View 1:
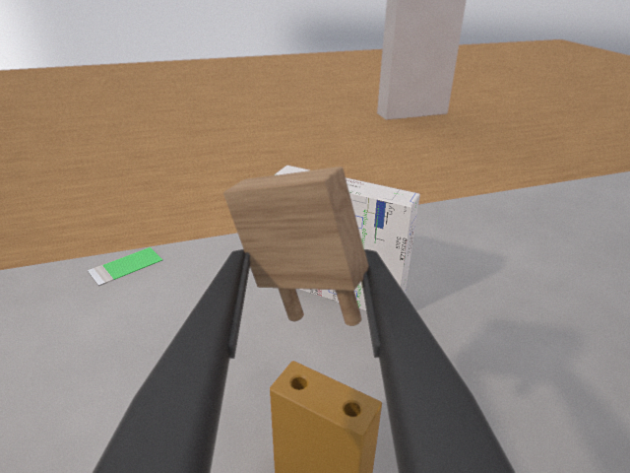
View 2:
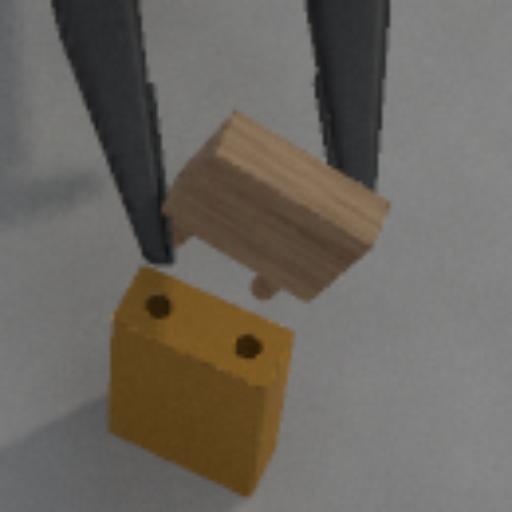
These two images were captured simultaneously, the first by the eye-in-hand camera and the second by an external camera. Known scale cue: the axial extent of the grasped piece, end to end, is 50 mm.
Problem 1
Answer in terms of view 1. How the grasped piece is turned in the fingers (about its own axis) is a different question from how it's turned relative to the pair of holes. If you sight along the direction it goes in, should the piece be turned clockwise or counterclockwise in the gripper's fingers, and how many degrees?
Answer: Counterclockwise, 31 degrees
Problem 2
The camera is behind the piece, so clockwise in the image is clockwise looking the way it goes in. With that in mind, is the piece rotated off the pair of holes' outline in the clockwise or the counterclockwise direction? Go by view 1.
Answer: It's rotated off in the counterclockwise direction.
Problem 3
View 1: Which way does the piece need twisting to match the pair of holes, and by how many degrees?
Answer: Clockwise, 3°
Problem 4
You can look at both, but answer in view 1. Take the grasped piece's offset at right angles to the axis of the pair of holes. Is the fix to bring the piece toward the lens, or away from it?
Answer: Toward the lens, 3 mm.
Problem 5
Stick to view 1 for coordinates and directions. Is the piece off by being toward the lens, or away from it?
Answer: Away from the lens, 3 mm.
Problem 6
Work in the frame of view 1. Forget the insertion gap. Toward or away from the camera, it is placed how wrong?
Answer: Too far away from the camera
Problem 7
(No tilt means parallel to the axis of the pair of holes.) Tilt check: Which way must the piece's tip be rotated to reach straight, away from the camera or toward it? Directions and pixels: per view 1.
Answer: The tip must be rotated 10° away from the camera.
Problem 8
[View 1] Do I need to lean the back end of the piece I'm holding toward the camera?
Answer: Yes.
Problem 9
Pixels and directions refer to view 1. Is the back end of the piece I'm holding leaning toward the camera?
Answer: No.
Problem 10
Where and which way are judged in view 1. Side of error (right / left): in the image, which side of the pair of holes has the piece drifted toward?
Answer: Left
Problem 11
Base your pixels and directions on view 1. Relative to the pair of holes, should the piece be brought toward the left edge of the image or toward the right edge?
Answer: It should be brought toward the right edge.
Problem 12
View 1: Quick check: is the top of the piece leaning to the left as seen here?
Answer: Yes.
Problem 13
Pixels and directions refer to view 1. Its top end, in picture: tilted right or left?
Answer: left
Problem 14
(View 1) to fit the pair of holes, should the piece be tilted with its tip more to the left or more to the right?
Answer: left
